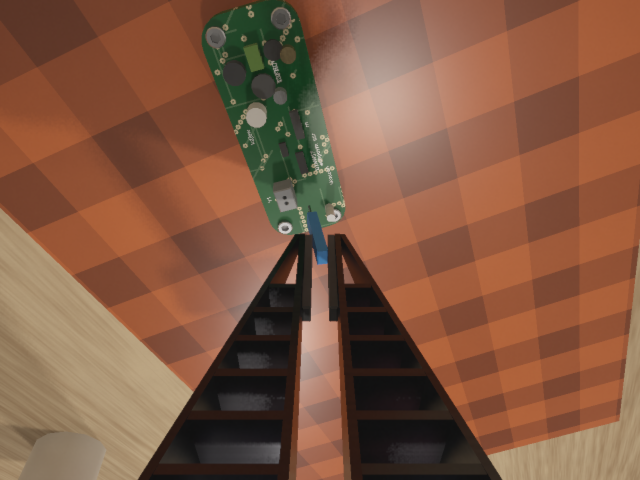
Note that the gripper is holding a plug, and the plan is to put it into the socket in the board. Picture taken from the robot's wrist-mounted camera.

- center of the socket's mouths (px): (285,200)
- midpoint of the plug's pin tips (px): (309,209)
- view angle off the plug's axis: 34°
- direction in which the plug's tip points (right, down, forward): [-0.17, -0.60, 0.78]
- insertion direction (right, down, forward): [-0.08, -0.59, 0.80]
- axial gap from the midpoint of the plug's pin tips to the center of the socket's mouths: 2 mm
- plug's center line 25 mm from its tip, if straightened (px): (313,249)
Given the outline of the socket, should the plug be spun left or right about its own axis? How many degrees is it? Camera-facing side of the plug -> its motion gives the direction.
Unclear from this view: somewhere between 23° left and 6° right. A closer look or another angle would help.
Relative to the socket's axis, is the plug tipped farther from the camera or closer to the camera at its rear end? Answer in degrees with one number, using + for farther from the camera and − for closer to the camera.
2
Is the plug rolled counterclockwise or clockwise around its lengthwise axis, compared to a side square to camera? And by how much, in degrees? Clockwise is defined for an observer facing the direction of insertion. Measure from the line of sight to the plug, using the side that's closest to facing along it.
Can't tell exactly from this view: probably between 16° clockwise and 14° counterclockwise. A closer look or another angle would help.
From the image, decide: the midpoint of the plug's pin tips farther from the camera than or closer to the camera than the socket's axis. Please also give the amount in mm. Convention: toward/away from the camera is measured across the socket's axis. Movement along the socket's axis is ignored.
farther, 3 mm
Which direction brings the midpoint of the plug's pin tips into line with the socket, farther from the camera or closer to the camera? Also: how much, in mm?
closer, 3 mm
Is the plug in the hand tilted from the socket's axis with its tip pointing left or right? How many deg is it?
left, 5°
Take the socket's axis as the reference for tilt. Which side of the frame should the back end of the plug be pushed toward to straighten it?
Left
